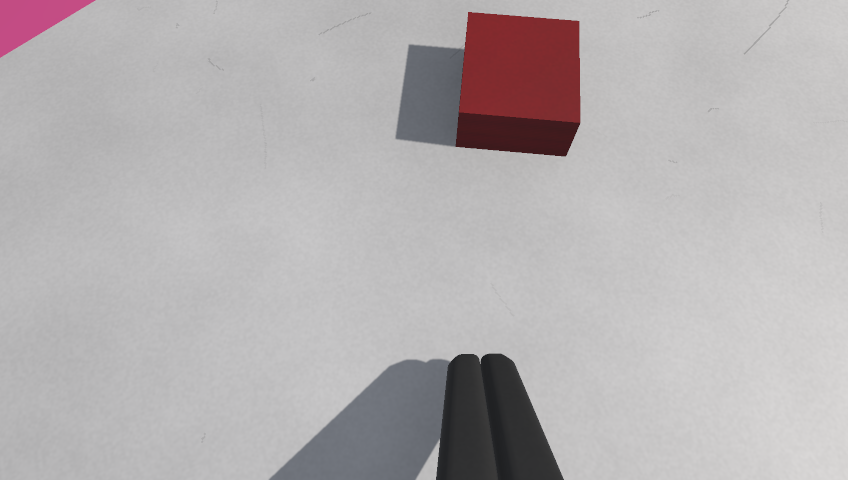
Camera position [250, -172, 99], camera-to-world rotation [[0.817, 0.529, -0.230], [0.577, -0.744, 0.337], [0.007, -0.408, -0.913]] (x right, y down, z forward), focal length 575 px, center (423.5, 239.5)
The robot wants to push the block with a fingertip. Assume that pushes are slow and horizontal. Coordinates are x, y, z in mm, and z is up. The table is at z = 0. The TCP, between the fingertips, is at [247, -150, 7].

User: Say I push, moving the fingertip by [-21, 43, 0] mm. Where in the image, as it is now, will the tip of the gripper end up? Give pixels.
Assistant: [511, 120]

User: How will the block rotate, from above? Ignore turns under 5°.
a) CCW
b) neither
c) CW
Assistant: b
